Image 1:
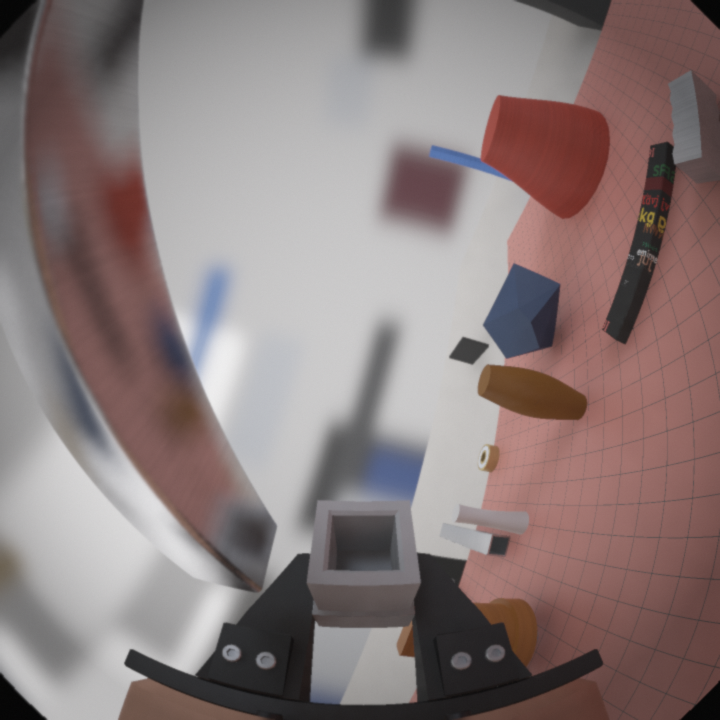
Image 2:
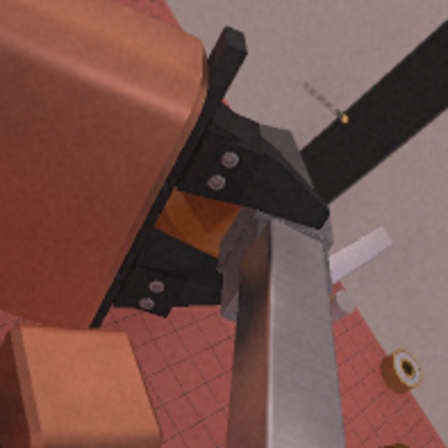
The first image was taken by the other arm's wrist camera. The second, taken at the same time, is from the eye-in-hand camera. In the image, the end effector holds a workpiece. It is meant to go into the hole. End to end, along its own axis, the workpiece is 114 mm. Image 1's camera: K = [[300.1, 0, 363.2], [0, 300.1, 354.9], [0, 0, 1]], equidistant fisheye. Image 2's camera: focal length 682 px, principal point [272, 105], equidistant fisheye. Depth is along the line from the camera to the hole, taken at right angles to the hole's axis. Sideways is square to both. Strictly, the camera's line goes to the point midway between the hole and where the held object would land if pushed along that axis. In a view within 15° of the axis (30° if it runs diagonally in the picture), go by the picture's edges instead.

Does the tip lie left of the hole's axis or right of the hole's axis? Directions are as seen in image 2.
right
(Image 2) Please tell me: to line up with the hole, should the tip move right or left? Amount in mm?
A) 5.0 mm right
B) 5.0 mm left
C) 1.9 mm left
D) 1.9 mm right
C
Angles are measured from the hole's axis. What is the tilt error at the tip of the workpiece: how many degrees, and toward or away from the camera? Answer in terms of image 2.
7° away from the camera
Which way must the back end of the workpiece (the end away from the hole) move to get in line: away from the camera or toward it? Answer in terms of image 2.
Away from the camera
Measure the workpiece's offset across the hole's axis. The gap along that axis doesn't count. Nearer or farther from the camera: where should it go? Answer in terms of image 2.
farther
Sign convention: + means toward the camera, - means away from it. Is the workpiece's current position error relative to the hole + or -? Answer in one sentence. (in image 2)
The error is +.
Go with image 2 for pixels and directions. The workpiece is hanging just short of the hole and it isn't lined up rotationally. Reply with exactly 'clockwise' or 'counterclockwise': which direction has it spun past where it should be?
clockwise
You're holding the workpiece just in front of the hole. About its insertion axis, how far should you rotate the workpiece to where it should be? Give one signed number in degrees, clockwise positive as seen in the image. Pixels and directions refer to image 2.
-2°
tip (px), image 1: [233, 550]
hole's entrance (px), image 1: [363, 540]
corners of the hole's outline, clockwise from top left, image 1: [332, 513], [395, 513], [400, 568], [327, 568]
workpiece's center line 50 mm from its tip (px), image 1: [73, 281]
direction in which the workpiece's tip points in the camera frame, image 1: [0.10, 0.87, 0.48]
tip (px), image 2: [281, 254]
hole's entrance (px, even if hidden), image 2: [275, 304]
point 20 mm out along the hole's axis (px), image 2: [276, 355]
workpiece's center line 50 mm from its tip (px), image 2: [283, 393]
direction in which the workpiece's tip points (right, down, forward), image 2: [0.01, -0.31, 0.95]
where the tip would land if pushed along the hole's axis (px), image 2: [280, 227]
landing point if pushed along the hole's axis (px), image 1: [249, 574]
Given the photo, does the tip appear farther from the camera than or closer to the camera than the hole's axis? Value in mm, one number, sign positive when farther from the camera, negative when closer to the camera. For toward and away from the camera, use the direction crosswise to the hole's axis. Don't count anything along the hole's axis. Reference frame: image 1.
-1.7
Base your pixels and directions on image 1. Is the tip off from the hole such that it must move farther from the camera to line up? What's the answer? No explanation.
yes
